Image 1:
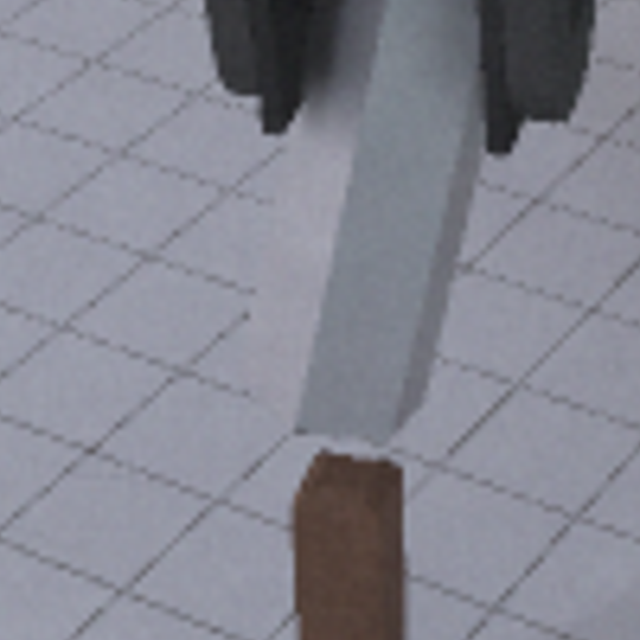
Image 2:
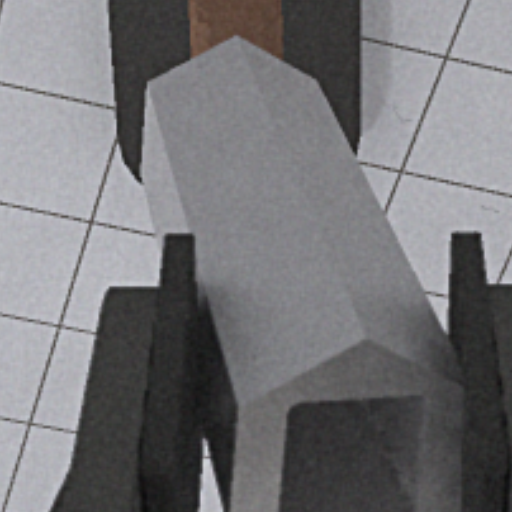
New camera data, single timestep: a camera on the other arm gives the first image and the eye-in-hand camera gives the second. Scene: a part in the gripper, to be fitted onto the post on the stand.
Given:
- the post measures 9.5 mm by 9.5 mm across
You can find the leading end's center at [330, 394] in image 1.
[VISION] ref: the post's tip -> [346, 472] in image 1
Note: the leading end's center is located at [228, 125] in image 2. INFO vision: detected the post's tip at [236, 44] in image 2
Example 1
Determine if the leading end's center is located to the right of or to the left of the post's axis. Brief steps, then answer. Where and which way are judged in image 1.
Leading end at [330, 394], post at [346, 472]
Gap along the axis ≈ 11.0 mm
Pushed straight on, it lands at [334, 482]
Its miss has a component of 12.5 px to the left
Scale that way ≈ 9.9 px/mm
Offset = 12.5 / 9.9 = 1.3 mm
Final answer: left
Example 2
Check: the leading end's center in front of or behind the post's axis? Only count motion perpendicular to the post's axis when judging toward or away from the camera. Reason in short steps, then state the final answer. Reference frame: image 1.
Image 1: leading end at [330, 394], post at [346, 472]
Image 2: leading end at [228, 125], post at [236, 44]
Let g be the gap along the axis, d the offset away from image 1's camera, and s the offset to the right in image 1
s ≈ -1.3 mm
In image 1 it looks 7.7 mm out along the axis: 0.79 g + 0.62 d = 7.7
In image 2 it looks 7.8 mm out along the axis: 0.56 g - 0.78 d - 0.28 s = 7.8
Solving: g = 11.0 mm, d = -1.6 mm
Final answer: in front
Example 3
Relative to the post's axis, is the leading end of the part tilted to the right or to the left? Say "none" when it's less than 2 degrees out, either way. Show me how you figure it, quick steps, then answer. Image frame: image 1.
Leading end at [330, 394]
30 mm back along its center line: [390, 124]
If it were straight, that would be at [319, 135]
The difference has a component of 71.9 px to the right
At about 10.67 px/mm, that's 71.9 / 10.67 = 6.7 mm
Its back end leans asin(6.7 / 30) = 13° that way, so its leading end points to the left
Final answer: left
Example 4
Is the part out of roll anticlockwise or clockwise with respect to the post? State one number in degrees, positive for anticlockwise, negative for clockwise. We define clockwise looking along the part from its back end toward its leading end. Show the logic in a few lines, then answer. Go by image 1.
Across its leading end, its midline runs from [255, 366] to [406, 423]
Matched to the post, that would run from [251, 370] to [409, 419]
So it's rolled about 7° clockwise
Final answer: -7
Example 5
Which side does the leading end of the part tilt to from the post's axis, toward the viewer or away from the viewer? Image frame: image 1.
toward
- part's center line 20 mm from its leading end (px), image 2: [268, 233]
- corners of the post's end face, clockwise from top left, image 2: [196, 13], [273, 11], [274, 74], [199, 76]
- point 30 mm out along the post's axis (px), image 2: [234, 245]
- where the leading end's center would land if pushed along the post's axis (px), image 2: [229, 59]
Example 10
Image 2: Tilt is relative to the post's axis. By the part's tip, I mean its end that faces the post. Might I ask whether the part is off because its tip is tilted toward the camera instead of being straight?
No
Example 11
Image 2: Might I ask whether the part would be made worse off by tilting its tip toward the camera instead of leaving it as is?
No
